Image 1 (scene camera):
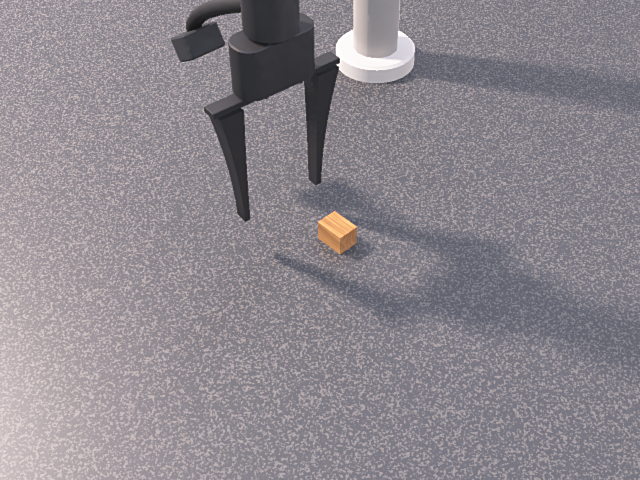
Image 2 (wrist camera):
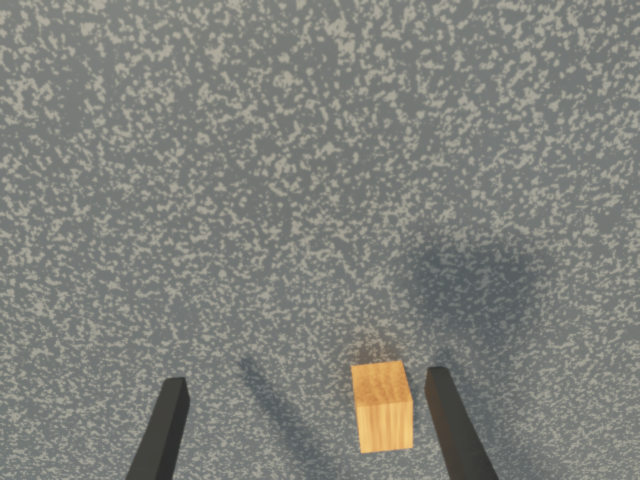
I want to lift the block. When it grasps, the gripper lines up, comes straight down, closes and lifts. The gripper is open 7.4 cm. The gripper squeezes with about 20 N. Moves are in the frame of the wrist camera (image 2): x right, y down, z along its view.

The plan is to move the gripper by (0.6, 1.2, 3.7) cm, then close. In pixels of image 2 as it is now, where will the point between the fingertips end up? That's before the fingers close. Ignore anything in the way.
(324, 383)

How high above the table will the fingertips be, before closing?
1.0 cm

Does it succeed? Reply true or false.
false
